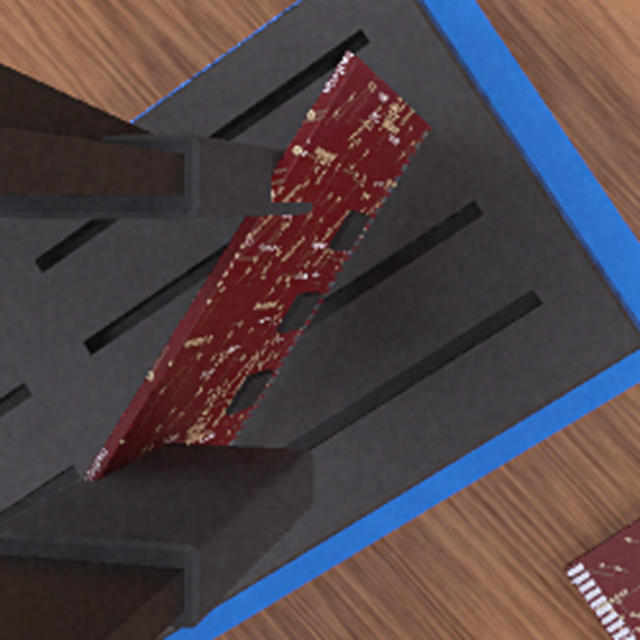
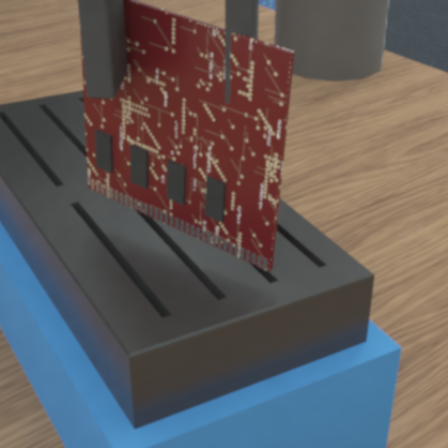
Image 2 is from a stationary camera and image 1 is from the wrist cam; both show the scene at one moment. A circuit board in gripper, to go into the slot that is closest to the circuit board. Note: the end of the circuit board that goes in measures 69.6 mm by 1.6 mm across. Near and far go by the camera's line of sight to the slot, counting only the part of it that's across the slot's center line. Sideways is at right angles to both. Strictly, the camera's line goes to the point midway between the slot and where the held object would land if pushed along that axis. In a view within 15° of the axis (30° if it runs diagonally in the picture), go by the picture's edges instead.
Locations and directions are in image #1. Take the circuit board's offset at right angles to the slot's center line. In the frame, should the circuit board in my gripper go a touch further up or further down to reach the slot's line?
down
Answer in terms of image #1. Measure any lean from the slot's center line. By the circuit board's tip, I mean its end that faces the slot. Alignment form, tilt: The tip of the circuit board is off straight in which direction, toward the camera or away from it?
The tip is off straight by 2.5° away from the camera.
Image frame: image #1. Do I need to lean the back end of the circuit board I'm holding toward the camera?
No.
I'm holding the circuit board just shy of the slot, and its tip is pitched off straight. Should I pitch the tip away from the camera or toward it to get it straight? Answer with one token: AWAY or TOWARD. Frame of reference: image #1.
TOWARD
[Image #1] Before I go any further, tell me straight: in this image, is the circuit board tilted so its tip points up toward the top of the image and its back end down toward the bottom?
No
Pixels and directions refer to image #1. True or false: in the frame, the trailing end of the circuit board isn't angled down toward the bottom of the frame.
True
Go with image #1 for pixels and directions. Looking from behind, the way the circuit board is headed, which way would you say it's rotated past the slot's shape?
Counterclockwise.
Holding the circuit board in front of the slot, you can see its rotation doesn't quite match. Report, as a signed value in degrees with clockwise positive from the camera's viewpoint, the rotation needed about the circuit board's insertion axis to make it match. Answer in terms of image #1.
+24.7 degrees
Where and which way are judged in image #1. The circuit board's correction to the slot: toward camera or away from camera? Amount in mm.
Away from camera, 4.4 mm.
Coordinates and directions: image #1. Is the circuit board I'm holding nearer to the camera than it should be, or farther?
It's nearer than it should be.
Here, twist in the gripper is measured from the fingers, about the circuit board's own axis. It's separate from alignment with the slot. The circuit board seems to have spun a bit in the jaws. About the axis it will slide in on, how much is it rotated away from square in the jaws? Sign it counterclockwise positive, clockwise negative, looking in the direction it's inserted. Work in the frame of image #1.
-31.9°
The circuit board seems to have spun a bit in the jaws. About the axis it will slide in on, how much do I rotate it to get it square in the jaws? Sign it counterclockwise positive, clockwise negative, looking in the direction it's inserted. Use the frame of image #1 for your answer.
31.9°
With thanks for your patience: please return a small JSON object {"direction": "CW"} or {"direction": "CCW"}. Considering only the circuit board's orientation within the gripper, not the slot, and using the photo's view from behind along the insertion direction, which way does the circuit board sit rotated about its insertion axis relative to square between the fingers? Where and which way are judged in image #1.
{"direction": "CW"}
